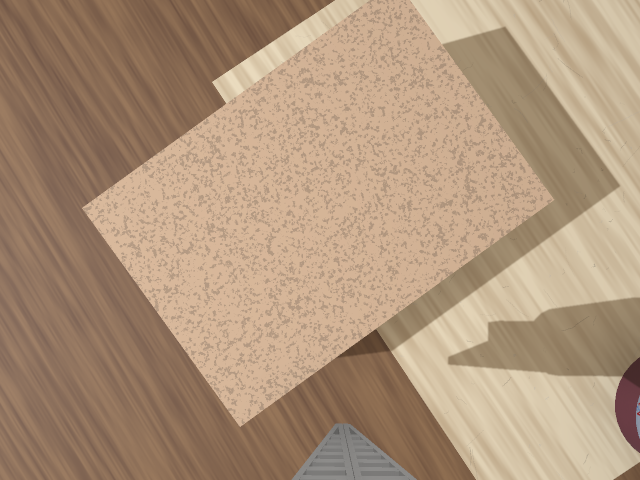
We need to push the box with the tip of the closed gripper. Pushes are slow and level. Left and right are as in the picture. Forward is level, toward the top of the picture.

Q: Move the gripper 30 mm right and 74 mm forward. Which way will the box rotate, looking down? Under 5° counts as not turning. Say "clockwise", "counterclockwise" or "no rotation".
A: counterclockwise

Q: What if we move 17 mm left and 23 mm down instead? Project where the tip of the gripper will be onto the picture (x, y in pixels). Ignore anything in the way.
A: [302, 404]

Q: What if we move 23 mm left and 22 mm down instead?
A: [290, 405]

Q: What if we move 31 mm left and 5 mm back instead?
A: [266, 442]
